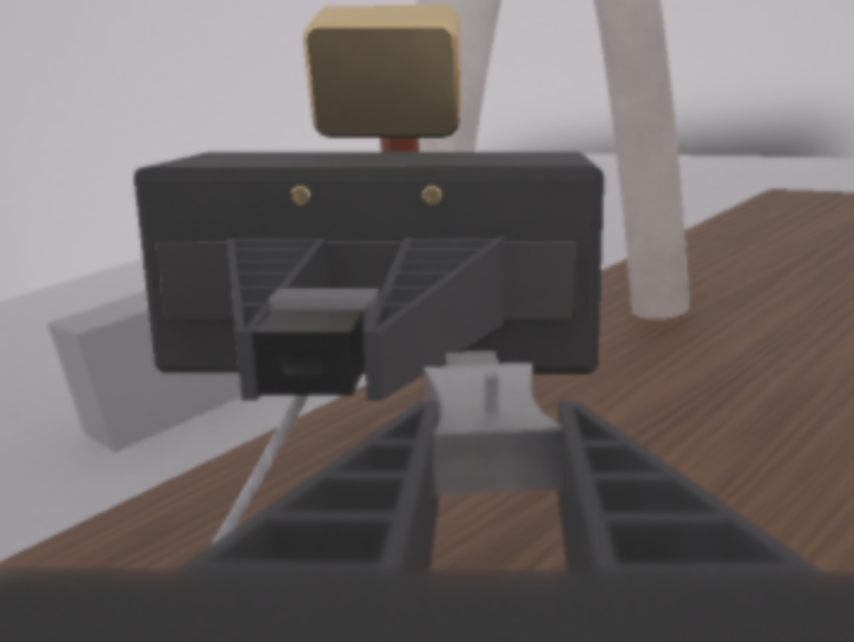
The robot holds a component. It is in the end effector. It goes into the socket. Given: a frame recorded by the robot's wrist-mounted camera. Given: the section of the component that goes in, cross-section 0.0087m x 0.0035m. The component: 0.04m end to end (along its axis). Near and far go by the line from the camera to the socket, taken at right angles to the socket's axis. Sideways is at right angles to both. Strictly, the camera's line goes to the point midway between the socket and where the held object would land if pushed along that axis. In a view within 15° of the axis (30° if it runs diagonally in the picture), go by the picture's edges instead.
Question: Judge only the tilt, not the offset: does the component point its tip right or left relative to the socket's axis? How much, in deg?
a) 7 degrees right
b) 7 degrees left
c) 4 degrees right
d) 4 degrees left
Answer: b

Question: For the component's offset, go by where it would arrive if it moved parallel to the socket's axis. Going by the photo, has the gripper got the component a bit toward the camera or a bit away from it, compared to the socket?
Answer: A bit toward the camera, 12.0 mm.
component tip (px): x=469, y=361
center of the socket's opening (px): x=302, y=364
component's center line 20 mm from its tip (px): x=482, y=404
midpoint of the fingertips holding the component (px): x=498, y=445
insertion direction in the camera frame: [0.01, -0.28, 0.96]
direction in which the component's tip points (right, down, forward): [-0.11, -0.29, 0.95]
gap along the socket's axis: 0.6 mm
